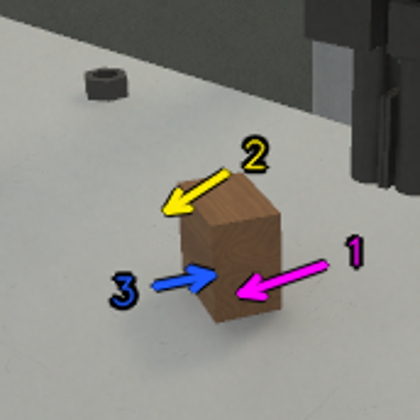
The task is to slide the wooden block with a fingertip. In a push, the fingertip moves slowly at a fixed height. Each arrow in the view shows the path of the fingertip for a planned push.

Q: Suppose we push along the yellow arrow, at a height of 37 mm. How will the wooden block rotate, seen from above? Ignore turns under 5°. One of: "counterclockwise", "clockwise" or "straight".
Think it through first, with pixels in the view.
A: The push goes from (225, 173) to (167, 210).
In the view, it goes mostly left.
The center of mass is at (229, 245). Projected to the push's height, it's at (228, 215).
The push's line passes above the center of mass.
Pushing left, above the center of mass, turns it counterclockwise.
Answer: counterclockwise
